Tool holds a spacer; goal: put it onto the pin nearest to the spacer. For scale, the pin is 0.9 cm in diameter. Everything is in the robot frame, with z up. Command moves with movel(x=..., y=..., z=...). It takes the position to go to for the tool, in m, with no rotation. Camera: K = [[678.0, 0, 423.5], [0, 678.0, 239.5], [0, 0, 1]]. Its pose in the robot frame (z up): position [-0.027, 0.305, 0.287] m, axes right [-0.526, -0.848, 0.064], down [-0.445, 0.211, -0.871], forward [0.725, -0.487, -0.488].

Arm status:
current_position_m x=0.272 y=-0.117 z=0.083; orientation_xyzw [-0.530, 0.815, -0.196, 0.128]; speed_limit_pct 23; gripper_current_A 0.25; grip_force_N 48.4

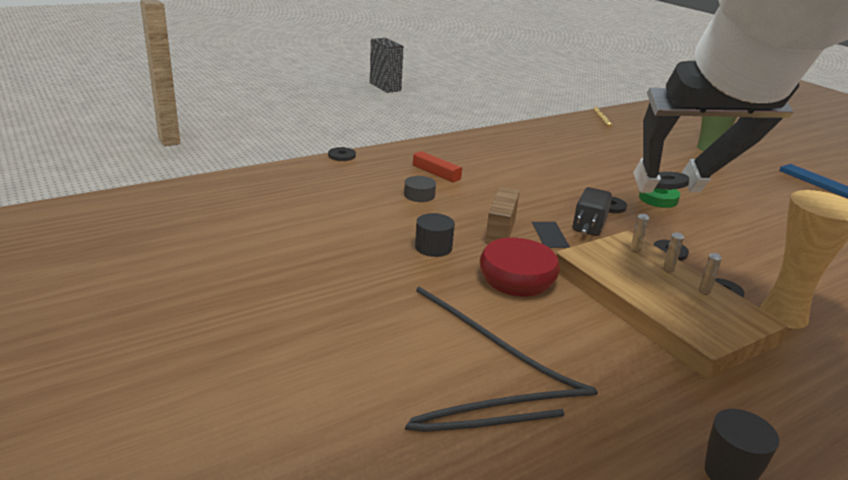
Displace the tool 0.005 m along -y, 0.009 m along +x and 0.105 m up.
movel(x=0.281, y=-0.122, z=0.188)
